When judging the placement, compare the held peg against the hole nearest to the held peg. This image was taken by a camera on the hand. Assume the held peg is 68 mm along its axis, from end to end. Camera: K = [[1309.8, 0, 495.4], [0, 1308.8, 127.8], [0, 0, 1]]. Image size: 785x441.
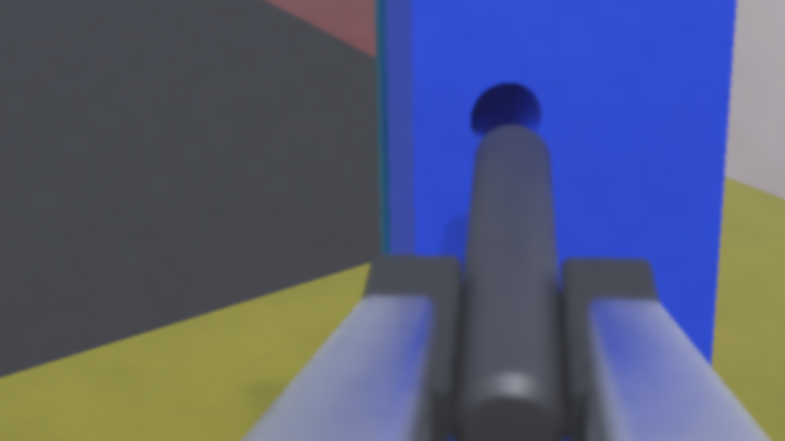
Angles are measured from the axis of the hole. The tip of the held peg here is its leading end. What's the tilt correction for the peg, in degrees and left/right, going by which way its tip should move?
15° left
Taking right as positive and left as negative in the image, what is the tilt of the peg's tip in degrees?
15°
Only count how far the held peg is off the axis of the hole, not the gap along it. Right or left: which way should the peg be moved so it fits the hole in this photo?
right
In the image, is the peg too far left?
Yes
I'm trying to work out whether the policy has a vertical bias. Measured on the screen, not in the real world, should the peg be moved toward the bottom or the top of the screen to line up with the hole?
Top
